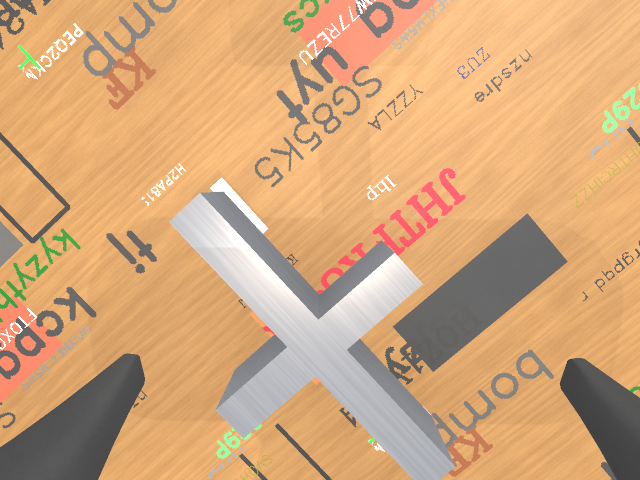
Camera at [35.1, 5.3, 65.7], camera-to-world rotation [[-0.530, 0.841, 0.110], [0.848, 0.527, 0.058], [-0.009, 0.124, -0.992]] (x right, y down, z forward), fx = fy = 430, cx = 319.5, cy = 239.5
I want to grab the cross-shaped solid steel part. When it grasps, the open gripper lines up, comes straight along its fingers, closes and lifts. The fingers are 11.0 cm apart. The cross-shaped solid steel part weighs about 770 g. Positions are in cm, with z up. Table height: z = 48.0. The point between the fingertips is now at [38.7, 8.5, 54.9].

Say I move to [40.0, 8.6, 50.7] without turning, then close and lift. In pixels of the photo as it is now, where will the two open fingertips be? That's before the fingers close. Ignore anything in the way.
[177, 350] and [481, 353]

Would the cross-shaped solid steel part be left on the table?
No

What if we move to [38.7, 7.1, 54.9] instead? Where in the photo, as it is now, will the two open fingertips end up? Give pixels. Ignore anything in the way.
[98, 341] and [521, 345]

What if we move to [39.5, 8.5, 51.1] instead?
[178, 338] and [490, 341]

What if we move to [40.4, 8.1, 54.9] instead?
[102, 411] and [517, 415]

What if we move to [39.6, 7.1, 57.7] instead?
[1, 425] and [557, 431]

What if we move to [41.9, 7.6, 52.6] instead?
[102, 403] and [443, 407]
